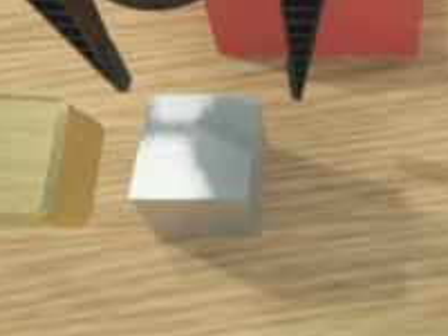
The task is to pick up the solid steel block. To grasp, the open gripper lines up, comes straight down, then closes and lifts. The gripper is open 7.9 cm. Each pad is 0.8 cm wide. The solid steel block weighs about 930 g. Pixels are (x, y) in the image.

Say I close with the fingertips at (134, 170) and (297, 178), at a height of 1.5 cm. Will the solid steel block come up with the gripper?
Yes
